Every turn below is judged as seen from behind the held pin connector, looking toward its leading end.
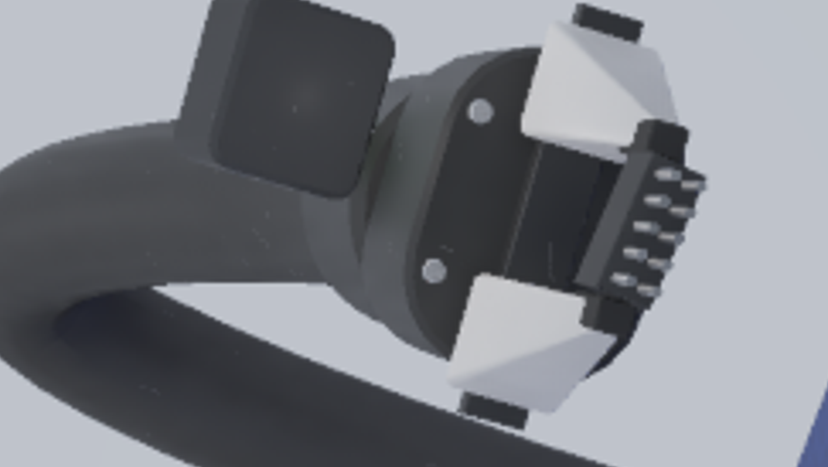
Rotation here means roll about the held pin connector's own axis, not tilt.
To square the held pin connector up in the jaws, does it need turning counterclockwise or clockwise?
clockwise
